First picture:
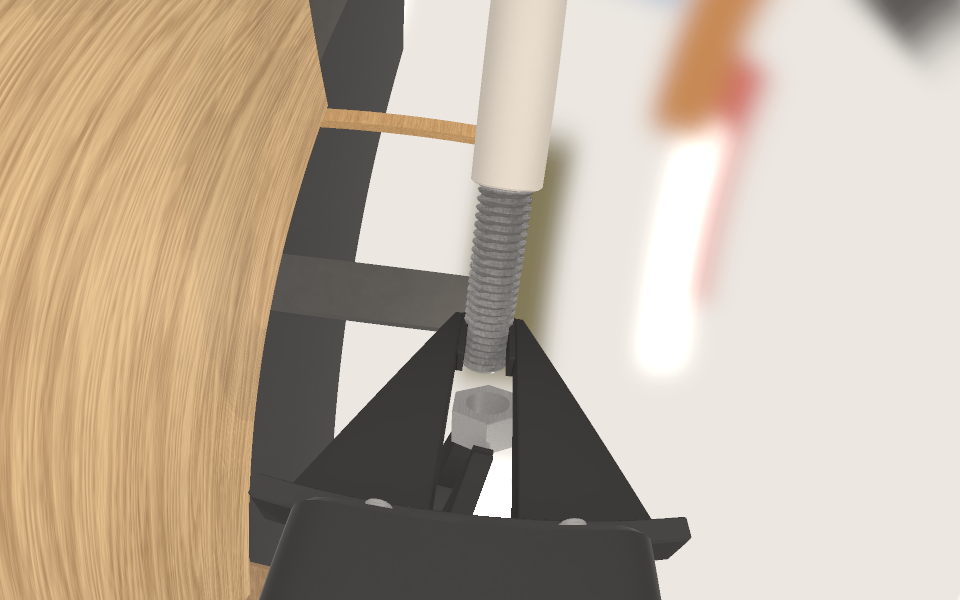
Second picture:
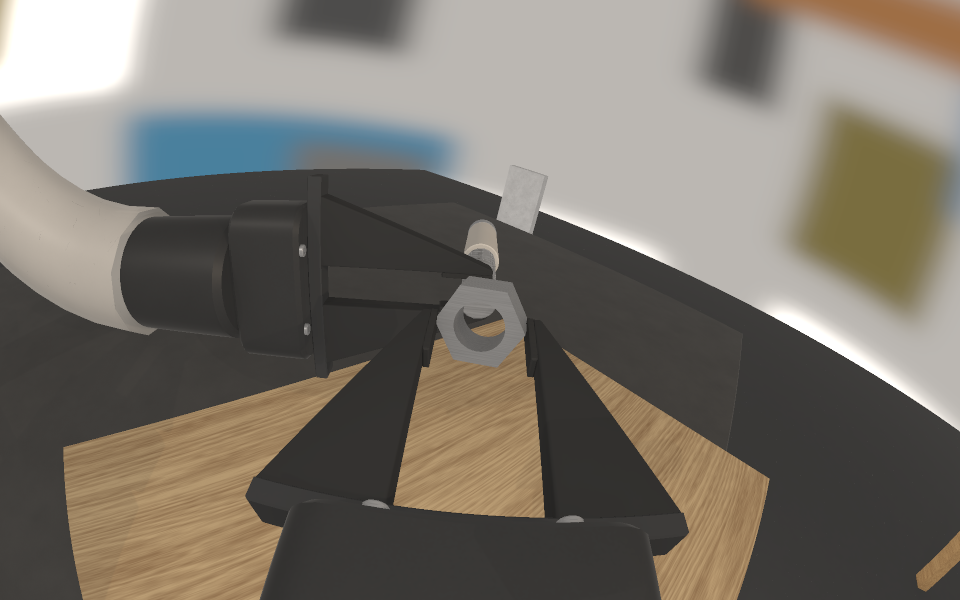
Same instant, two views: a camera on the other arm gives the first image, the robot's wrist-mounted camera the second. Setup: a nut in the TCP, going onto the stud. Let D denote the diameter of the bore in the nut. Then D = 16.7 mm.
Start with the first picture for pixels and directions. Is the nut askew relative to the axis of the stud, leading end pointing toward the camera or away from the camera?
away

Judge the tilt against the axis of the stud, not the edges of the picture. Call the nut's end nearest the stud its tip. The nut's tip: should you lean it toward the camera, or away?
toward

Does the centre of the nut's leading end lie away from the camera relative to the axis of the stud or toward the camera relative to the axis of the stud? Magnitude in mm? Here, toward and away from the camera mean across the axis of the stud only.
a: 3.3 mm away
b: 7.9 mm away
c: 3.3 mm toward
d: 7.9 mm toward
a

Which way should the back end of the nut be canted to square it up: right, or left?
It should be canted left.

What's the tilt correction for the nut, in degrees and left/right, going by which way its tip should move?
4° right
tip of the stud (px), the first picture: (483, 360)
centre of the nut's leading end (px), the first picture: (487, 402)
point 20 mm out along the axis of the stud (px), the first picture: (477, 404)
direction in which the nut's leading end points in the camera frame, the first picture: [0.05, -0.96, -0.28]
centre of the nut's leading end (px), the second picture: (486, 314)
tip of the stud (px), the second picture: (478, 301)
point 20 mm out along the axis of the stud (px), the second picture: (476, 322)
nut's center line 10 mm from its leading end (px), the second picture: (481, 323)
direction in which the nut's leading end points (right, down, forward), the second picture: [0.19, -0.27, 0.94]
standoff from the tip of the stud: 21.3 mm
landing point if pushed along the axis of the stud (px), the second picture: (486, 293)
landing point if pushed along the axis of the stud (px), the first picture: (495, 356)
